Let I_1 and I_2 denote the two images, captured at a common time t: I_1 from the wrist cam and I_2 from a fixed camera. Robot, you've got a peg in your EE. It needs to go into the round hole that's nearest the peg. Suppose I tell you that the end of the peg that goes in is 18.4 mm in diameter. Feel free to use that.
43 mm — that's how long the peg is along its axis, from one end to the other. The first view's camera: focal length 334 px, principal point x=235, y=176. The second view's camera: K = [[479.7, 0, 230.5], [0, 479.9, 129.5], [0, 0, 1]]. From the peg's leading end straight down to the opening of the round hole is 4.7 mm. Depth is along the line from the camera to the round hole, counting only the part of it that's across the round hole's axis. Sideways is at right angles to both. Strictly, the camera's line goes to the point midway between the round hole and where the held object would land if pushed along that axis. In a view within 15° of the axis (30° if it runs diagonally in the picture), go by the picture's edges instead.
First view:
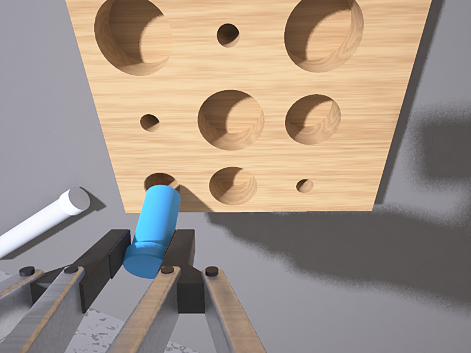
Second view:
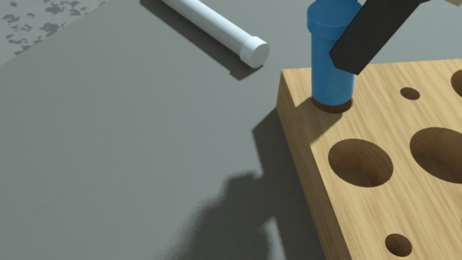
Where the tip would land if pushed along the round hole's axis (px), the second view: x=330, y=101
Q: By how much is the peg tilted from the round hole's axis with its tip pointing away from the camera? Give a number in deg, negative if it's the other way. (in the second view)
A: 4
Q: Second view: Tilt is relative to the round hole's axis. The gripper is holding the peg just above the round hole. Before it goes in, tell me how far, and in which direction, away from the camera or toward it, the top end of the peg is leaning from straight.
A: 4 degrees, toward the camera
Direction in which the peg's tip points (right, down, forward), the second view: [0.12, 0.70, 0.71]
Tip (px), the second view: x=332, y=93
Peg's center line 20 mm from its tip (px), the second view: x=333, y=58
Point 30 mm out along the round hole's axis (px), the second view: x=345, y=44
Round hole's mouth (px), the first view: x=162, y=187
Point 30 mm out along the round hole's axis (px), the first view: x=150, y=226
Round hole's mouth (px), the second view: x=331, y=98
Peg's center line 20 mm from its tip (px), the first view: x=157, y=225
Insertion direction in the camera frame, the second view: [-0.05, 0.71, 0.70]
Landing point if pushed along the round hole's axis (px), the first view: x=165, y=189
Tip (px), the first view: x=164, y=194
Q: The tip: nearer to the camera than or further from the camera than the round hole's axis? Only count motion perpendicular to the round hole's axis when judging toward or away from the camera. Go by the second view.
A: Nearer
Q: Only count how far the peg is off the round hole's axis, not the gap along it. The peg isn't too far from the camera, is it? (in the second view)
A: No, it isn't.
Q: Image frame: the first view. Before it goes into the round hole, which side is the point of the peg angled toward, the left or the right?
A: It's angled toward the left.
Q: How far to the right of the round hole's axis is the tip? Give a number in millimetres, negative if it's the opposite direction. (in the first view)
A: 2.1
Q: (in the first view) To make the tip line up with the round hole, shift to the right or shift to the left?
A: Left
